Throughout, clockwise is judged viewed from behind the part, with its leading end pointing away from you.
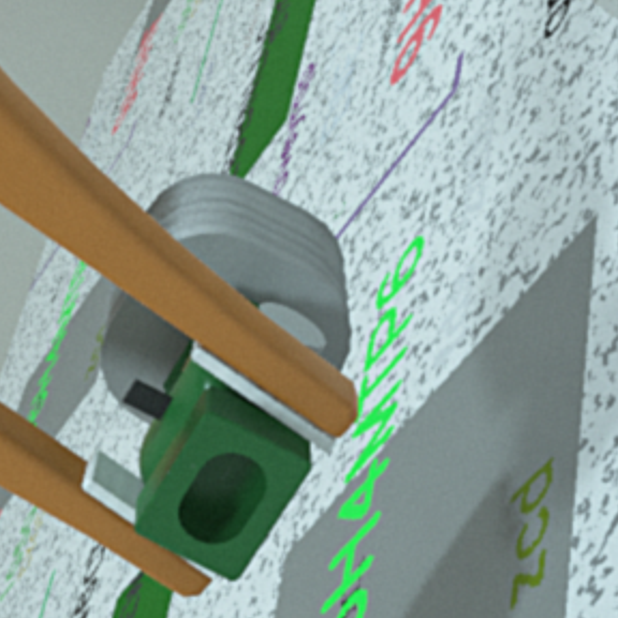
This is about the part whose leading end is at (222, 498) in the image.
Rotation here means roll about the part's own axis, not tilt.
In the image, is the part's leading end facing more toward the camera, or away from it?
toward
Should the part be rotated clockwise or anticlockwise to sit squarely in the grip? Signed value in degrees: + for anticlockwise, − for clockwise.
8
